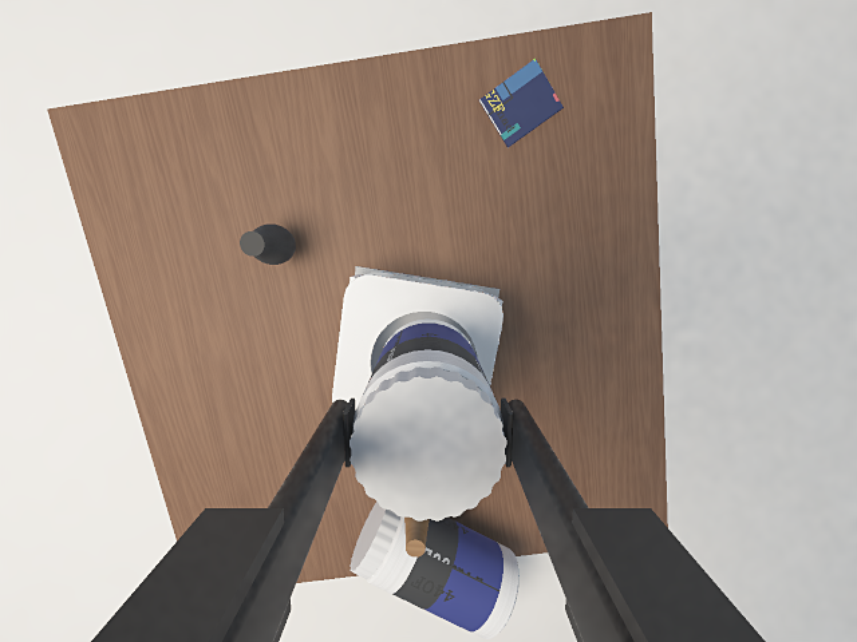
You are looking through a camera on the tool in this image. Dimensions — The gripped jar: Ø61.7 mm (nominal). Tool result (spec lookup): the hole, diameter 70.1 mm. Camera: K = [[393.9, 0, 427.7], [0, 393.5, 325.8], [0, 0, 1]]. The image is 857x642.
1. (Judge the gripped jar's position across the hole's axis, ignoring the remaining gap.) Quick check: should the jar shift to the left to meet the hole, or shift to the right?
It should shift to the left.
